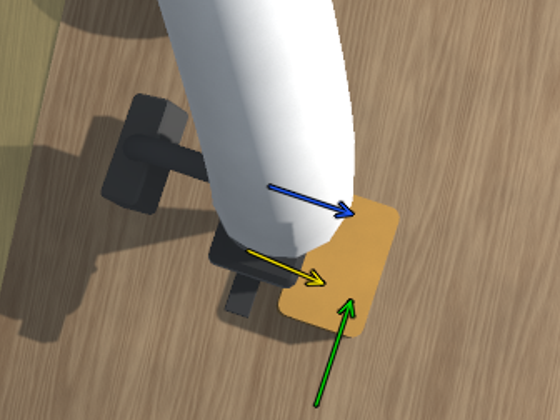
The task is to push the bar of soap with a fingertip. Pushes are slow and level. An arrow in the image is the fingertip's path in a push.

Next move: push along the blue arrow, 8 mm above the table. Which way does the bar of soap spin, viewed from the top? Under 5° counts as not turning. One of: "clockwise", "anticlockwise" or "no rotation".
clockwise
